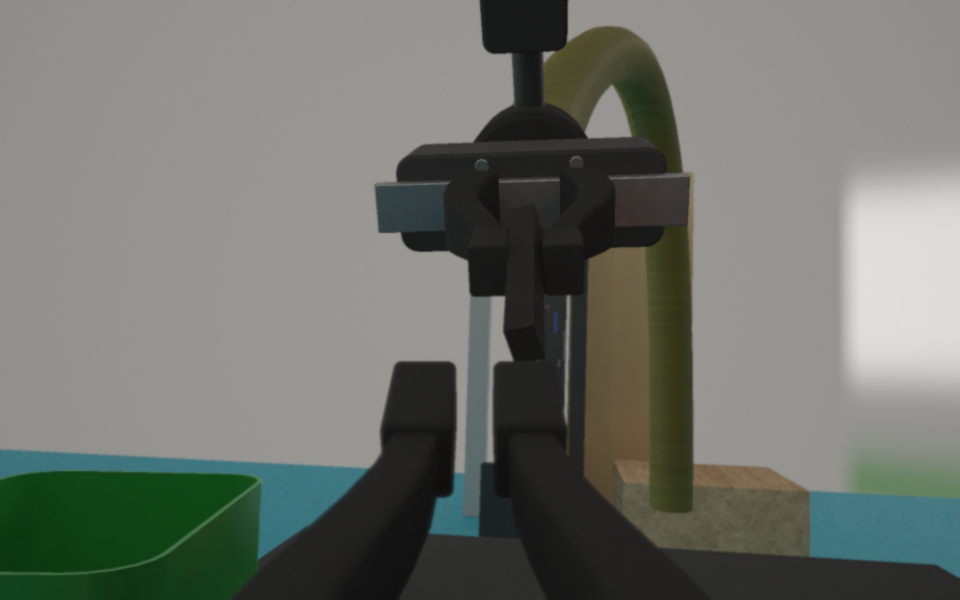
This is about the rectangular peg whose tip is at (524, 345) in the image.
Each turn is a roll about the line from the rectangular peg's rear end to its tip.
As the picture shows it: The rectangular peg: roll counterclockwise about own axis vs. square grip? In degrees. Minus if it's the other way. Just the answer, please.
14
